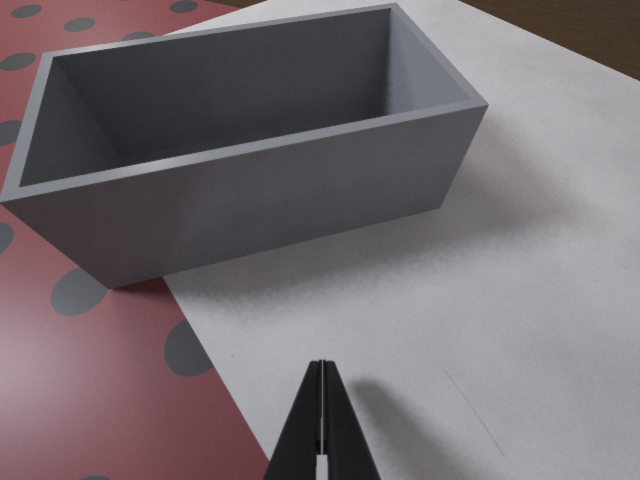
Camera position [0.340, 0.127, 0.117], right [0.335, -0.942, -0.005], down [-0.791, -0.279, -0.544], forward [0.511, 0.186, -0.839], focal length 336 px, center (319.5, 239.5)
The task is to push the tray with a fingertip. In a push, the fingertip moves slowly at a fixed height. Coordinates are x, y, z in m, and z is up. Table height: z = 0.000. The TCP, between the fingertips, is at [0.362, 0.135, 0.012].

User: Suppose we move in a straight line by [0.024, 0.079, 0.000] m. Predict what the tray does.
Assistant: It slides, and turns clockwise by about 10° (seen from above).
